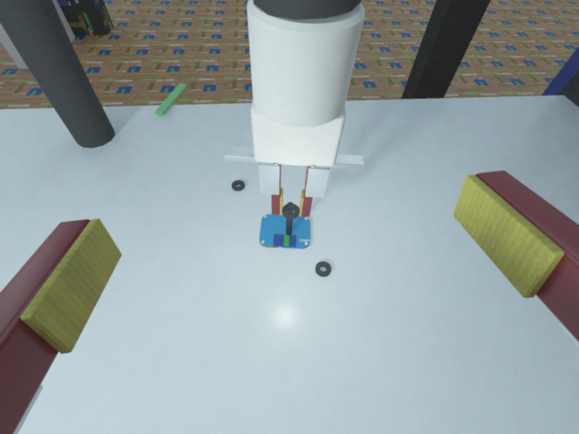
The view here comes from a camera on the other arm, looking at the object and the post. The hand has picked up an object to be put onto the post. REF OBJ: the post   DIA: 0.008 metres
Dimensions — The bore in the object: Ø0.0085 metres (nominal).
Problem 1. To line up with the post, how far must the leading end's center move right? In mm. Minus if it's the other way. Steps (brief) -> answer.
Leading end at [290, 212], post at [290, 204]
Gap along the axis ≈ 1.4 mm
Pushed straight on, it lands at [290, 213]
Its miss has a component of 0.9 px right
Scale that way ≈ 0.86 px/mm
Offset = 0.9 / 0.86 = 1.0 mm
So: -1.0
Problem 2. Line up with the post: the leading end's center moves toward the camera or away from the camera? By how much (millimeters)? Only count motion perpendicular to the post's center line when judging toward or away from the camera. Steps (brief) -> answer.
Leading end at [290, 212], post at [290, 204]
Gap along the axis ≈ 1.4 mm
Pushed straight on, it lands at [290, 213]
Its miss has a component of 8.5 px toward the camera
Scale that way ≈ 0.66 px/mm
Offset = 8.5 / 0.66 = 12.9 mm
So: Away, 12.9 mm
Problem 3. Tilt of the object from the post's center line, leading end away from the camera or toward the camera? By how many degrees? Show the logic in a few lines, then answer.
If it were straight, the object would be seen about 39° from end-on
It's seen about 39° from end-on
Its top leans 39 - 39 = 0°
So: 0°
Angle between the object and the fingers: 2°
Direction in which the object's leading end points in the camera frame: [-0.03, 0.61, 0.80]
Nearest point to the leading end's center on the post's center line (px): [290, 203]
